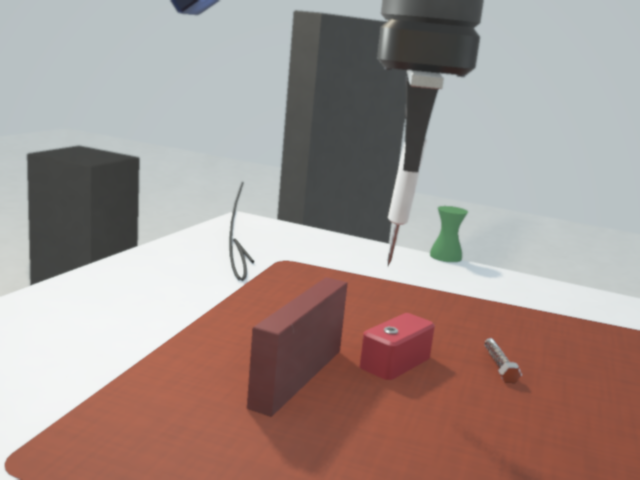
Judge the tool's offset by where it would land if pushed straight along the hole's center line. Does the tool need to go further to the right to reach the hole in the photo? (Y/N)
Y

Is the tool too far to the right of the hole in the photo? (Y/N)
N

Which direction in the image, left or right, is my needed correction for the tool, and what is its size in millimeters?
Right, 7 mm

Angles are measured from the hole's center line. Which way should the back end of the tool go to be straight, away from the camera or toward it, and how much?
Away from the camera, 8 degrees.

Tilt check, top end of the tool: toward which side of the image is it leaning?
Right

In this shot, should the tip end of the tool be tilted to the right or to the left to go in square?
It should be tilted to the right.
